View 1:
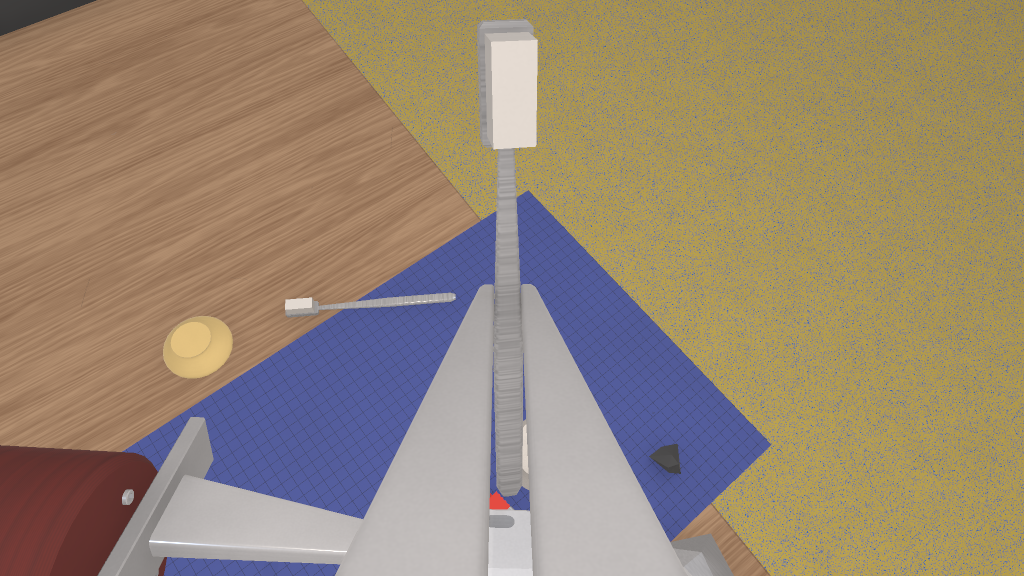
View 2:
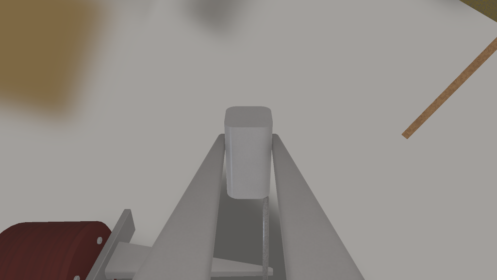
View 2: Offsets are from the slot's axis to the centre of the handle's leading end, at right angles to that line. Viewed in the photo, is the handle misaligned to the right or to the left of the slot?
Right
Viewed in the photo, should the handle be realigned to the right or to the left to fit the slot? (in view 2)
Left
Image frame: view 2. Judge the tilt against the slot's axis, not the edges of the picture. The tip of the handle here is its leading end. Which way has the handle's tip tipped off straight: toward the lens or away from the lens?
Away from the lens, by 3.2°.
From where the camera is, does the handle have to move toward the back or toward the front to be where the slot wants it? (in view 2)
front
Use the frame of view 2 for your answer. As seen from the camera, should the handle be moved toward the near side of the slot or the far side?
near
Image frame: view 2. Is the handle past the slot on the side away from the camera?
Yes
